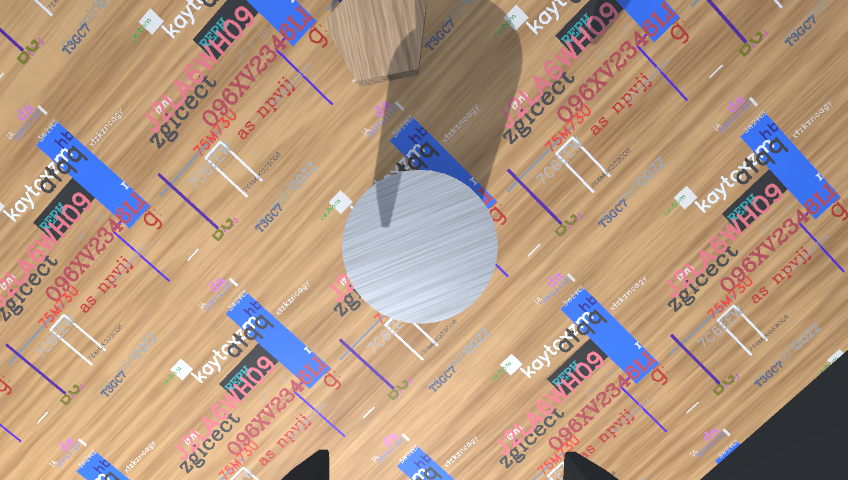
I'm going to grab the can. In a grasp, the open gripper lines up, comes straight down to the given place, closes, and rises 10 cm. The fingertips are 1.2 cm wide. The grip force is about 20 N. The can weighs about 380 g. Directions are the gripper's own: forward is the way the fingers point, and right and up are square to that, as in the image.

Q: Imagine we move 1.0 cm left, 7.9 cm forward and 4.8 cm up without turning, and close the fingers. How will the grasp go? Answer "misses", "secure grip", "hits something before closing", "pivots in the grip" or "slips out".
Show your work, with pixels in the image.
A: Open fingertips: [338, 275] and [500, 277]
Their height above the table: 10.6 cm
Way in: clear.
The fingers overlap it by 0.4 cm from their tips.
Width at the pads: 7.1 cm
Once gripped, the pads press on it about 10° from head-on.
Weight: about 380 g
Center of mass: [420, 233], 1.4 cm horizontally from the middle of where it's gripped
The pads can hold that.
Answer: secure grip
